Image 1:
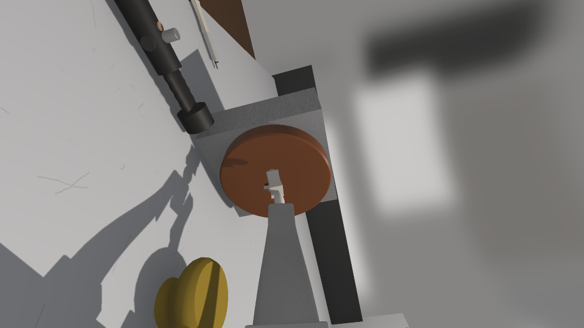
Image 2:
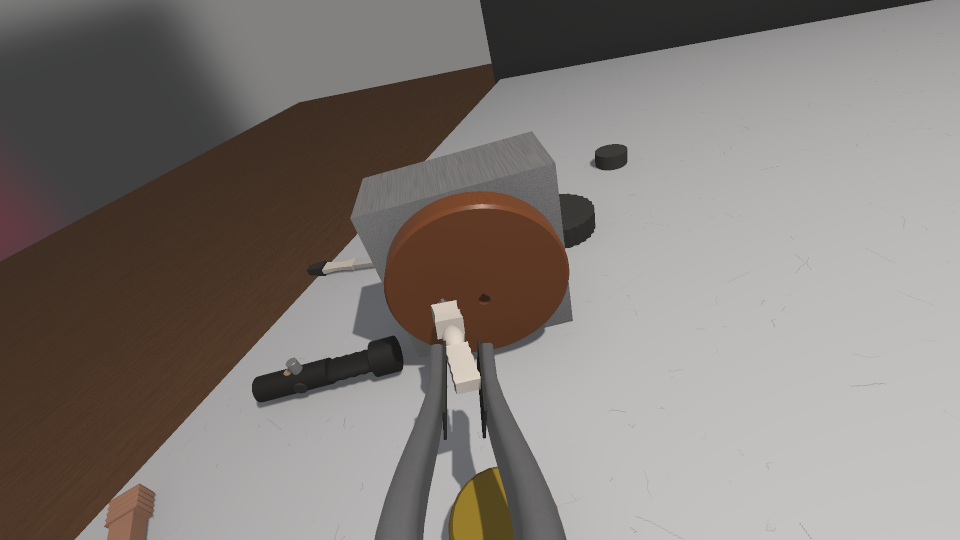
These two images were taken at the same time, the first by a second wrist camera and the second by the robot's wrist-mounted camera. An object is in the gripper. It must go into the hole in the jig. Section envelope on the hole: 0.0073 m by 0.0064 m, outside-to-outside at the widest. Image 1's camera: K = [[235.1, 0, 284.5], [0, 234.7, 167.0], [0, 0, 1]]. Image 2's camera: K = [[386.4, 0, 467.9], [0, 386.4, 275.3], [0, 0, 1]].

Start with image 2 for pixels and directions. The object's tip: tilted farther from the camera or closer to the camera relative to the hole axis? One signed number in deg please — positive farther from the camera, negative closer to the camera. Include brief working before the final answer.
If it were straight, the object would be seen about 41° from end-on
It's seen about 30° from end-on
Its back end leans 41 - 30 = 11° closer to the camera, so its tip points farther from the camera
Answer: 11
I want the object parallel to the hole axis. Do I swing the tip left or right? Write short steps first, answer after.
Tip at (443, 305)
50 mm back along its center line: (463, 369)
If it were straight, that would be at (448, 391)
The difference has a component of 18.3 px right
At about 2.65 px/mm, that's 18.3 / 2.65 = 6.9 mm
Its back end leans asin(6.9 / 50) = 8° that way, so its tip points left
Answer: Right
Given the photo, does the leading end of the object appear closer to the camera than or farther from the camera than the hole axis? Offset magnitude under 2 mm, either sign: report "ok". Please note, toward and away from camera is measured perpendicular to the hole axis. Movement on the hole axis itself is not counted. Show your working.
Image 2: tip at (443, 305), hole at (484, 300)
Image 1: tip at (271, 171), hole at (267, 185)
Let g be the gap along the axis, d the offset away from image 2's camera, and s the offset to the right in image 2
s ≈ -20.9 mm
In image 2 it looks -1.3 mm out along the axis: 0.66 g + 0.75 d + 0.06 s = -1.3
In image 1 it looks 2.1 mm across the axis (right is positive): -0.98 d + 0.2 s = 2.1
Solving: g = 7.2 mm, d = -6.4 mm
Answer: Closer
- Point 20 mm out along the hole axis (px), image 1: (266, 203)
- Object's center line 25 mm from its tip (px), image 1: (278, 196)
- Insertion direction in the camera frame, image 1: [-0.01, -0.61, 0.79]
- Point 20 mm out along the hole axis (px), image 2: (489, 327)
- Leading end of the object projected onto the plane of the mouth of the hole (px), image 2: (442, 295)
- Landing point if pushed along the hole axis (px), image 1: (272, 165)
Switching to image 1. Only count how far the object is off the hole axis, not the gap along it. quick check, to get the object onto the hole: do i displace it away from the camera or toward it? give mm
away from the camera, 21.7 mm
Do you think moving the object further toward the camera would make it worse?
Yes
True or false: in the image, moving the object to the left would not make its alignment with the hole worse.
True
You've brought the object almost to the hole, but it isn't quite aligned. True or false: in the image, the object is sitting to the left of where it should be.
False
